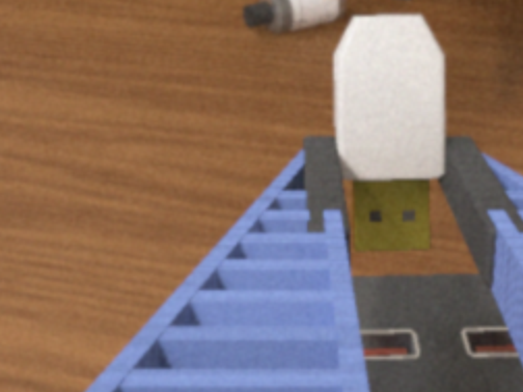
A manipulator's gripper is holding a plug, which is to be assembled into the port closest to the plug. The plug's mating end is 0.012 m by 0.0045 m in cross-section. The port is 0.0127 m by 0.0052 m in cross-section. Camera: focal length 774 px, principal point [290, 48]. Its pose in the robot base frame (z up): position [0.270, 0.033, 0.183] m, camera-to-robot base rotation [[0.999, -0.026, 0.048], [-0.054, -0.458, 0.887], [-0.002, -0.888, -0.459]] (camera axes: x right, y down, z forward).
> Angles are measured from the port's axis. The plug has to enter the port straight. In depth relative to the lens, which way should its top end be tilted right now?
Toward the lens
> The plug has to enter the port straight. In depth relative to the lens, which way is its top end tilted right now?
Away from the lens
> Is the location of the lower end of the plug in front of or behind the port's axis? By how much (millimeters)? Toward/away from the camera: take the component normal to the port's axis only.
0.7 mm in front
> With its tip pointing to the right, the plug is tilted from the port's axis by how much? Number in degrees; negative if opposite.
5
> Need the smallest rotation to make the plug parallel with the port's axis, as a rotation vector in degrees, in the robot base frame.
[22, 0, 0]
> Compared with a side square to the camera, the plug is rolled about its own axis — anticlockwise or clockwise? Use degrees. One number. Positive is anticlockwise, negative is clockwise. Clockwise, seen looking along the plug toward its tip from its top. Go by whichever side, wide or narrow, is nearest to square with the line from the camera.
7
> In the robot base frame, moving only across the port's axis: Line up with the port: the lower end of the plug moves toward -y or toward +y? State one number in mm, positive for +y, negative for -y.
0.8
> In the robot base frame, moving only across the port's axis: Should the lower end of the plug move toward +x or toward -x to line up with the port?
-x
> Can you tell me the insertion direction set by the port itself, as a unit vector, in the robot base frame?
[0.00, 0.00, -1.00]
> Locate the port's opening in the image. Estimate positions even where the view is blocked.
[378, 344]
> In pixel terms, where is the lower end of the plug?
[390, 246]
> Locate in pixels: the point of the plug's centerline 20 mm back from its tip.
[388, 123]
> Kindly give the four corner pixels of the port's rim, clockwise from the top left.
[341, 333], [412, 332], [417, 355], [343, 357]
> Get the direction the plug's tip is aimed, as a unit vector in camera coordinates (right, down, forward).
[0.03, 1.00, 0.09]
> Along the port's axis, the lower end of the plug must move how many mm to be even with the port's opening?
23.0 mm
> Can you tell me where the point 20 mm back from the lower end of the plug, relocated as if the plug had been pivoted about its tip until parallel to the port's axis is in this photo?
[398, 142]
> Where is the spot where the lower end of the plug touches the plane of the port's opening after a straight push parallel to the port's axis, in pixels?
[383, 348]
